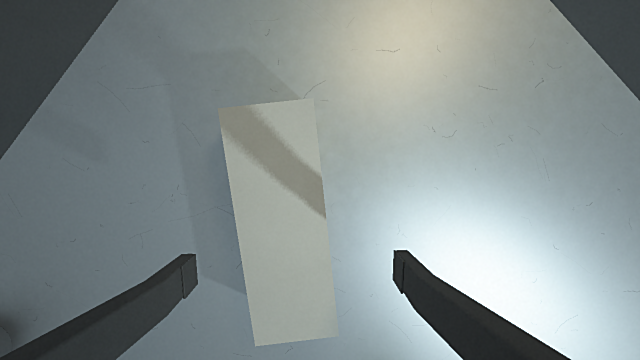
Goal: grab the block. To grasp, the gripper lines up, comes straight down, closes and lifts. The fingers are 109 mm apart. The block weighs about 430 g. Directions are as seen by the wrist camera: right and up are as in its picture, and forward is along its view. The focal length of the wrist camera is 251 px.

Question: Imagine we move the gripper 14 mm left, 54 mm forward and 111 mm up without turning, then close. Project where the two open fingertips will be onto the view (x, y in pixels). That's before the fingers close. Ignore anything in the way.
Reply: [212, 98] and [354, 98]

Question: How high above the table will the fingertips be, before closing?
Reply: 10 mm

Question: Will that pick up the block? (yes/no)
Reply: no
